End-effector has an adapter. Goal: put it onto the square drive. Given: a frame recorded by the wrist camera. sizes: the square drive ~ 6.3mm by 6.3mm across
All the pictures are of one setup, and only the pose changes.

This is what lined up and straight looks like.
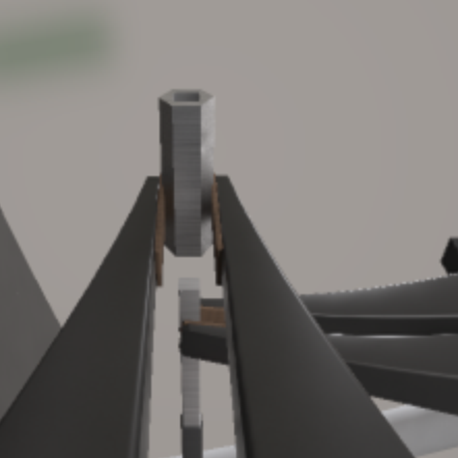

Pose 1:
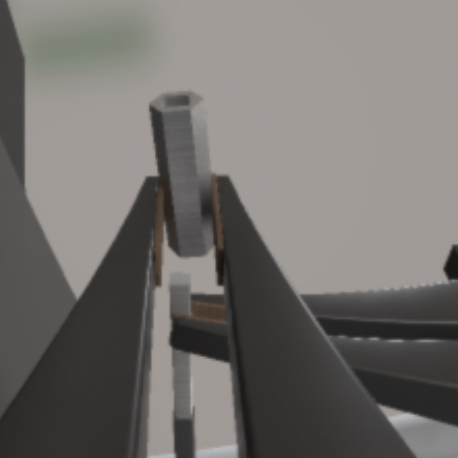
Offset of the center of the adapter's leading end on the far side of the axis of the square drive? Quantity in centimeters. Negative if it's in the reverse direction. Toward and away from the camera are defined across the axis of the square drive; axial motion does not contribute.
-0.53
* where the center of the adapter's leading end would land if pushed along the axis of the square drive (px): [193, 289]

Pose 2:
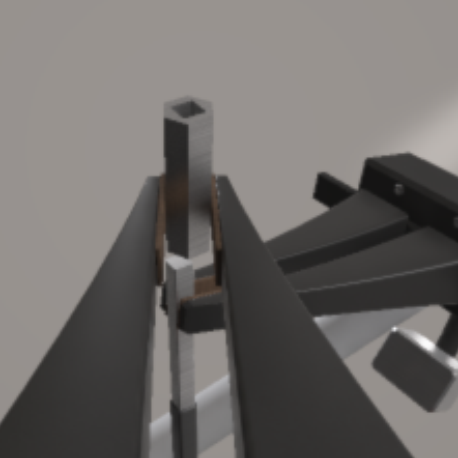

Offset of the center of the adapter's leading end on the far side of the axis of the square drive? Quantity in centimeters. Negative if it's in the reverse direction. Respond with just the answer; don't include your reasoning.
-0.11
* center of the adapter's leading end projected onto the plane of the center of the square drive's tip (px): [188, 263]
